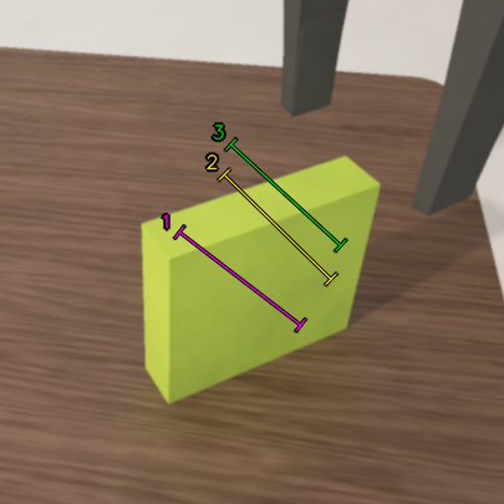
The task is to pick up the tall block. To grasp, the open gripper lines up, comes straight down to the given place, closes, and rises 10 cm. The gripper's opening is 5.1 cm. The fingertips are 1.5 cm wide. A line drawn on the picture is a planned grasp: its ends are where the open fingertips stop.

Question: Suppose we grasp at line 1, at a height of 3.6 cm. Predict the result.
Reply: It's held firmly, and lifts cleanly.
